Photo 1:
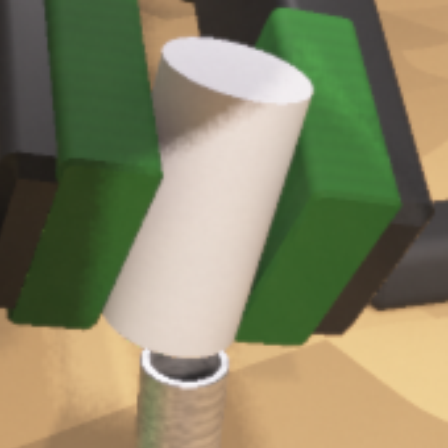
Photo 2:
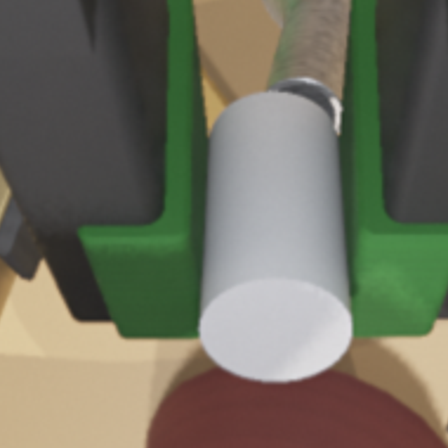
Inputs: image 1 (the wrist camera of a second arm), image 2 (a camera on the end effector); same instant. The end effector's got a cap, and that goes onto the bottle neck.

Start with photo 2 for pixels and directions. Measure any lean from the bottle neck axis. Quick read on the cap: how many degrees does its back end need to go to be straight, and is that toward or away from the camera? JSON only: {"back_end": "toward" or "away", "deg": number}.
{"back_end": "away", "deg": 3}

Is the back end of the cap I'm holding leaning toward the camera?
Yes.

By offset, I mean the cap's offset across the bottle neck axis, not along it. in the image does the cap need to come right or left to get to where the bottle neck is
right

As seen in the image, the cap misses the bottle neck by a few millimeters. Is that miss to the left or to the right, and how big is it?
To the left, 2 mm

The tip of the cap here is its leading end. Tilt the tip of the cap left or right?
Right

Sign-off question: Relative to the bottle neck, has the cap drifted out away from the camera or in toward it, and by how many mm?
Out away from the camera, 1 mm

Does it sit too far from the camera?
Yes.
